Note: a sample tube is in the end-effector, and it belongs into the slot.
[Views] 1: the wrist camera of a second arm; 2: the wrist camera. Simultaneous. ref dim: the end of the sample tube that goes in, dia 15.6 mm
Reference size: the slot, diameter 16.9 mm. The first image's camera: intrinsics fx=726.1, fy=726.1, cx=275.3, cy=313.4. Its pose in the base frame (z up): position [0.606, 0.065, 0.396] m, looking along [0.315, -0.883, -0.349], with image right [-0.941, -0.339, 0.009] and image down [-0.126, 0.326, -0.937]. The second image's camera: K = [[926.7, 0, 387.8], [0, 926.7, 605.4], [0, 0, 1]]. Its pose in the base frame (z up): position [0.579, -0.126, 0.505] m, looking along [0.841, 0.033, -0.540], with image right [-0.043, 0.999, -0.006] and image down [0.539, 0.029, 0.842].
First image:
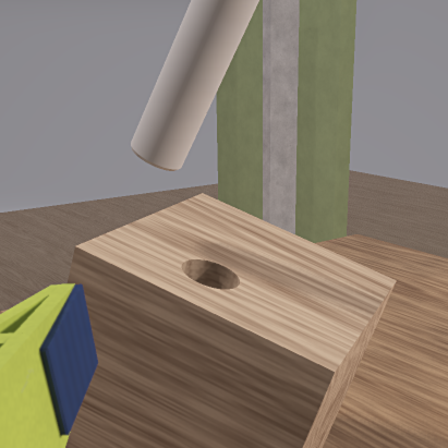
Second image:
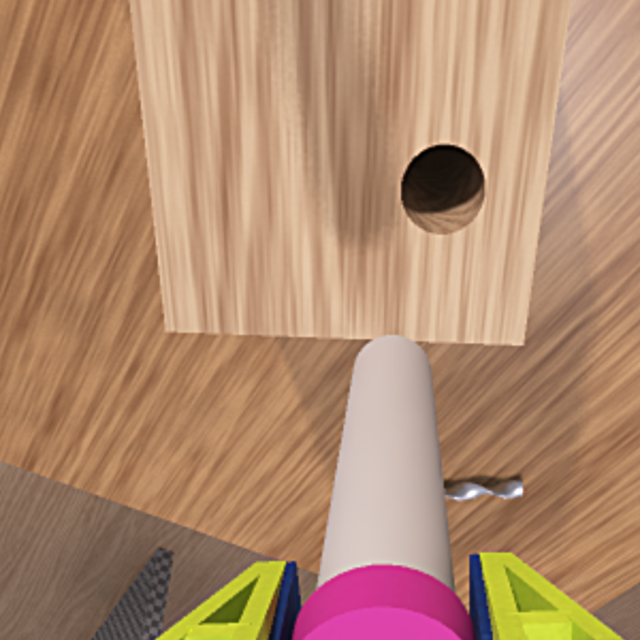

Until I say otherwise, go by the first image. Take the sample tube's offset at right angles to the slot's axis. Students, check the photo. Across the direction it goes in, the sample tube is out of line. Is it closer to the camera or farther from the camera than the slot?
Farther

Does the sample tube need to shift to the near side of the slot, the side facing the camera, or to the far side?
near

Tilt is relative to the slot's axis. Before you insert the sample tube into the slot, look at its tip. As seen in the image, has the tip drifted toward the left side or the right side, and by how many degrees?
The left side, 9.1 degrees

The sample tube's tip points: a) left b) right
a

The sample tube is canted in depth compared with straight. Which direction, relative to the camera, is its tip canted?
Away from the camera

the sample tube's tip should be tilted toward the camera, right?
yes
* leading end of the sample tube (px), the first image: (155, 157)
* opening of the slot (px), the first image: (211, 274)
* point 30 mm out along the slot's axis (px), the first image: (242, 174)
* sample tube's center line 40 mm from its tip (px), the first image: (214, 24)
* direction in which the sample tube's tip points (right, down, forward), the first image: [-0.46, 0.78, 0.43]
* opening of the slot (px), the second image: (443, 190)
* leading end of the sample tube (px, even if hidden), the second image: (392, 373)
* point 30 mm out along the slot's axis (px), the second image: (452, 237)
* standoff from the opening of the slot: 21.4 mm
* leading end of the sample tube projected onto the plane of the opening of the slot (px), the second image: (391, 331)
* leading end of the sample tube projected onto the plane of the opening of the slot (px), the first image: (137, 225)
